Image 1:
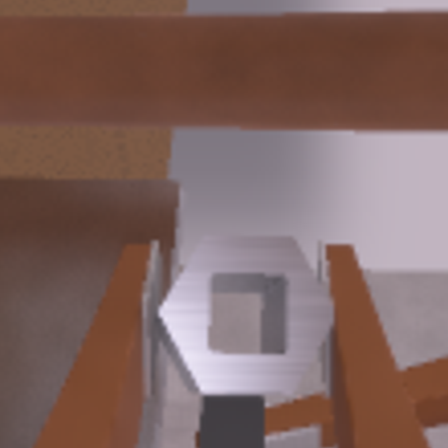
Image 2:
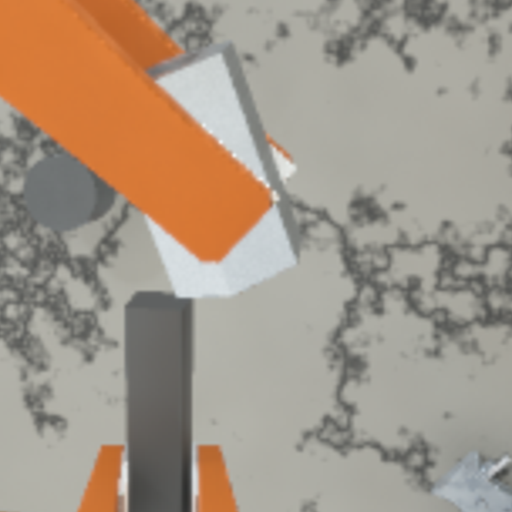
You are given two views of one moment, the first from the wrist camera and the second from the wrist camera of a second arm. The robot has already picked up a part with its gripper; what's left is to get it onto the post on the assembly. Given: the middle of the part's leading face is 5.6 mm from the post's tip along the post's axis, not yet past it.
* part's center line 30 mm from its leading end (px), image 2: [174, 92]
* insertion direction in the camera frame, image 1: [0.02, 0.54, 0.84]
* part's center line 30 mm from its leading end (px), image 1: [245, 315]
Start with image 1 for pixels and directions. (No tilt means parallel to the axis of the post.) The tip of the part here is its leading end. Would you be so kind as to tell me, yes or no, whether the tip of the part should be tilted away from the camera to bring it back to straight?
No
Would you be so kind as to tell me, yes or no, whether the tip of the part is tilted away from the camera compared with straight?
Yes
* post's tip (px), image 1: [232, 425]
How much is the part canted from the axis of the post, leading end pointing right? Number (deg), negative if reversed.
-4
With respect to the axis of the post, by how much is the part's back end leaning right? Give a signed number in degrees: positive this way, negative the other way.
+4
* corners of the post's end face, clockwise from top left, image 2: [137, 290], [193, 293], [182, 310], [123, 307]
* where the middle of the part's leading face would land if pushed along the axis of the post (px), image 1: [229, 341]
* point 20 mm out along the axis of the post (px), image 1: [229, 377]
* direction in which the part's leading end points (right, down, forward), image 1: [-0.08, 0.22, 0.97]
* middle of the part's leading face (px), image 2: [241, 270]
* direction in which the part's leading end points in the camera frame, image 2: [0.35, 0.89, 0.28]
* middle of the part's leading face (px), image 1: [228, 327]
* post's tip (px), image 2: [159, 300]
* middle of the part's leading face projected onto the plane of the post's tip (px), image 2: [241, 304]
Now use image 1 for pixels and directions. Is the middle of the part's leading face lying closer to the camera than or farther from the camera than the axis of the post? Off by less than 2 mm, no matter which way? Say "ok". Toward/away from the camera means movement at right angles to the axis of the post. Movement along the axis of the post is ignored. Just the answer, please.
farther
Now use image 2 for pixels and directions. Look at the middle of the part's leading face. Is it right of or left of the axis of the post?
right
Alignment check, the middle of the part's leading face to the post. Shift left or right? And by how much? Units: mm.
left, 13.1 mm
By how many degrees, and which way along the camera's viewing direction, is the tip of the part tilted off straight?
2° away from the camera
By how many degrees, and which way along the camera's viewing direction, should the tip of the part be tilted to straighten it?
2° toward the camera
